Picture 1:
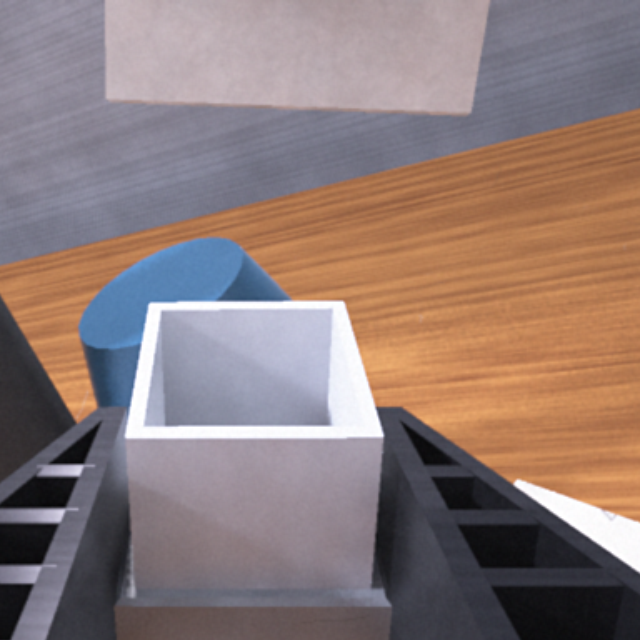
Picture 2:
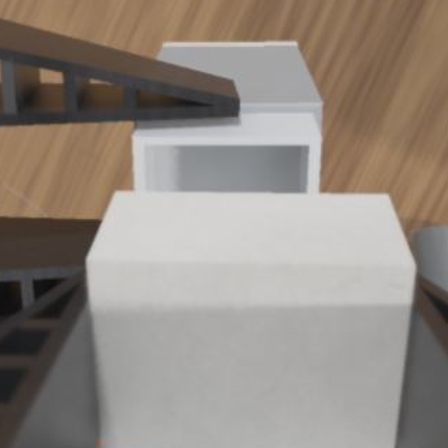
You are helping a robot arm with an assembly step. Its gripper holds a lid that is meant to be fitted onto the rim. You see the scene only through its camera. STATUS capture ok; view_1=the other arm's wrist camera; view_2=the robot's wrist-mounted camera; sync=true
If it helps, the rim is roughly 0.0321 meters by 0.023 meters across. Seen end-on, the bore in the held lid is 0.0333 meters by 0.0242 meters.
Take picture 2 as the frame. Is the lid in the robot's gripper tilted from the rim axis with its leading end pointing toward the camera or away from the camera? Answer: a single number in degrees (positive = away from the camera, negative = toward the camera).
-3
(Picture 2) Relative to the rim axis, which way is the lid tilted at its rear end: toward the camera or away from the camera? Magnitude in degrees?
away, 3 degrees
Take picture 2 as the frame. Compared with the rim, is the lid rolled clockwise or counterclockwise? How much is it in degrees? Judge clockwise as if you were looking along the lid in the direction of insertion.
0 degrees
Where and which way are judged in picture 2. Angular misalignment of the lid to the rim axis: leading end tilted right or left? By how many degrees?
right, 1 degree
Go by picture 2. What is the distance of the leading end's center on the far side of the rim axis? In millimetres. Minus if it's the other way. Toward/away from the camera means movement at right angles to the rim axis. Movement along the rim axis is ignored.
2
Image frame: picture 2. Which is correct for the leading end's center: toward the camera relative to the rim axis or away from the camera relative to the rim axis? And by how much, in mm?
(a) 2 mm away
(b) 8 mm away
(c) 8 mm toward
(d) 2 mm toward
a
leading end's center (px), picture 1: (276, 66)
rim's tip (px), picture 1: (249, 360)
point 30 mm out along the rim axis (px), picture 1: (252, 56)
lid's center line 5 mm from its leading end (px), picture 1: (280, 8)
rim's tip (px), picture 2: (226, 200)
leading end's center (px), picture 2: (248, 282)
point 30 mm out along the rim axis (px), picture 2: (223, 270)
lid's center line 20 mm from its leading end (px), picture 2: (246, 359)
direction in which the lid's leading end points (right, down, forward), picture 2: [0.08, -0.44, 0.90]
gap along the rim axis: 29 mm
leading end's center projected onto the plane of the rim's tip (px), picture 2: (246, 213)
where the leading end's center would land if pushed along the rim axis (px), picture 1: (270, 345)
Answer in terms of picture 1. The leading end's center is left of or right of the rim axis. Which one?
right
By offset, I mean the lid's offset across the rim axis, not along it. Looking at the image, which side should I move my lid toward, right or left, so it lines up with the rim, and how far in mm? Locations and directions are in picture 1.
Left, 2 mm
